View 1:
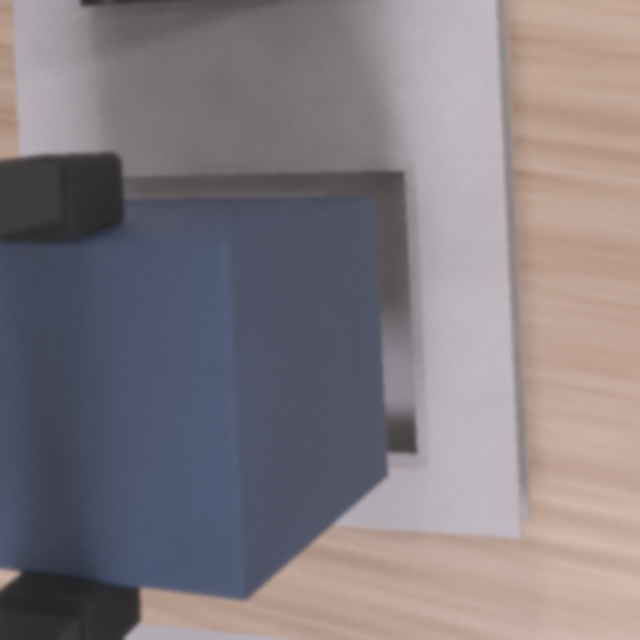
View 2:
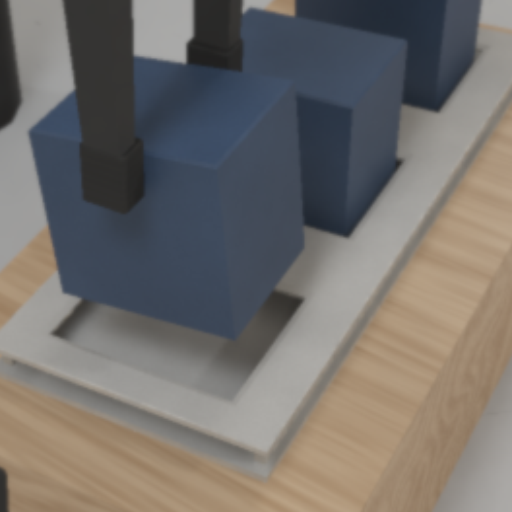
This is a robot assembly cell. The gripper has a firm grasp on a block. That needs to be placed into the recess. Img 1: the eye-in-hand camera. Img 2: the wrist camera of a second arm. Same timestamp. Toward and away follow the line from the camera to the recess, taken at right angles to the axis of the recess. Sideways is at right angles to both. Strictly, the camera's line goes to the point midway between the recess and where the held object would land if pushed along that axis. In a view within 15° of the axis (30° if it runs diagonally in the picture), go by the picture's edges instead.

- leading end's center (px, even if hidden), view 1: (224, 329)
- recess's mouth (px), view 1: (243, 311)
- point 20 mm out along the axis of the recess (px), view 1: (196, 334)
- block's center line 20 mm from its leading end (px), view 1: (161, 356)
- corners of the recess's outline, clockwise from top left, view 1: (84, 178), (403, 170), (416, 456), (96, 440)
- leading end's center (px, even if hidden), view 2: (184, 272)
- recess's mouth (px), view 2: (178, 312)
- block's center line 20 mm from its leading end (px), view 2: (175, 209)
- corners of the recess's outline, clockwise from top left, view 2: (132, 239), (306, 294), (231, 398), (48, 331)
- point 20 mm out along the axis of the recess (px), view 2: (175, 254)
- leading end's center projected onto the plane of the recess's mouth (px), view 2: (185, 315)
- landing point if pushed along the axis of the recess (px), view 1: (257, 312)
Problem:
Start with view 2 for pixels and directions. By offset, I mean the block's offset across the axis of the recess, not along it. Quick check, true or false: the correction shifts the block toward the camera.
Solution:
False
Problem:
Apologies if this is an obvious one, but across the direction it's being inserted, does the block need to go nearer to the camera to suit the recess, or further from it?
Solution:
further
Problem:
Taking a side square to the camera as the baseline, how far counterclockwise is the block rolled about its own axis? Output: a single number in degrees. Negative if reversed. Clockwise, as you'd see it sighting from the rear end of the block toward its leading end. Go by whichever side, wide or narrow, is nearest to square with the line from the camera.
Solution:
-34
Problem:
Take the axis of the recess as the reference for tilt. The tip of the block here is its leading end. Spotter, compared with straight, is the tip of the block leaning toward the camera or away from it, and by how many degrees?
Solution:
Toward the camera, 2°
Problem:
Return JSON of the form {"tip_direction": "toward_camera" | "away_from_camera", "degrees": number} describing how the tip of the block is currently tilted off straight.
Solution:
{"tip_direction": "toward_camera", "degrees": 2}
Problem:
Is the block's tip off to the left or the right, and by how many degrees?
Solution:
The right, 4°
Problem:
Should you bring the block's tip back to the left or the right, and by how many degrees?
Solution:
The left, 4°
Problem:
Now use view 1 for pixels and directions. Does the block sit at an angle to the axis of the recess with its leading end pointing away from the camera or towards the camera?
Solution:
towards
